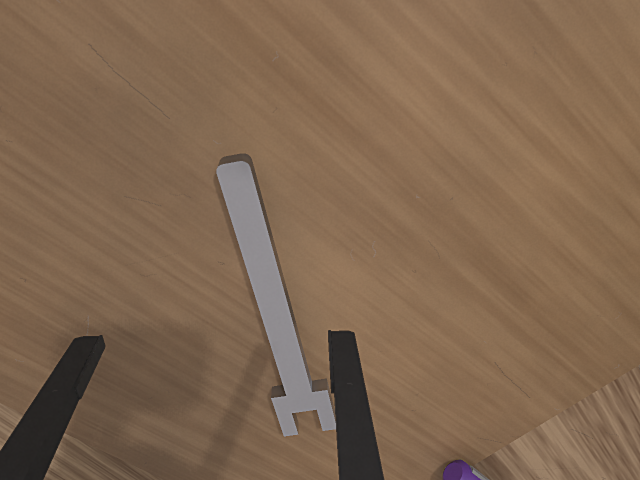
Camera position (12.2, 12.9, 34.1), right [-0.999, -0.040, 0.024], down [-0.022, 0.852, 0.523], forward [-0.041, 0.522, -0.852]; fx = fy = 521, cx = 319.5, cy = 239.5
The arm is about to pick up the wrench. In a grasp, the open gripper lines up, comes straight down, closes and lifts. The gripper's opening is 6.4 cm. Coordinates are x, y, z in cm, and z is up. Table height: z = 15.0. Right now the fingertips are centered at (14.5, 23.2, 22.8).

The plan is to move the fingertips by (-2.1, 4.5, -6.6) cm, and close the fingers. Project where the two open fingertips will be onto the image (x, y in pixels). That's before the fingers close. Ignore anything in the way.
(220, 314) and (366, 311)

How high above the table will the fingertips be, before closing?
1.2 cm

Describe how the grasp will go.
The fingers miss it, and close on air.

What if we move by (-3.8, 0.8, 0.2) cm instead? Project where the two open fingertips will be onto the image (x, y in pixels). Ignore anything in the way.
(237, 368) and (454, 363)

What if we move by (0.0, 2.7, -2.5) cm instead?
(141, 349) and (321, 345)

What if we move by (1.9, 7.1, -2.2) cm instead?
(106, 436) and (270, 432)

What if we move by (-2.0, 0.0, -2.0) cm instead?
(189, 297) and (388, 293)

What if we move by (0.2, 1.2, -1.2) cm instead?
(116, 341) and (318, 337)

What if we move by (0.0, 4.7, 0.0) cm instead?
(130, 446) and (322, 441)

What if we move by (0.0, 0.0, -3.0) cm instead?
(133, 279) and (324, 275)
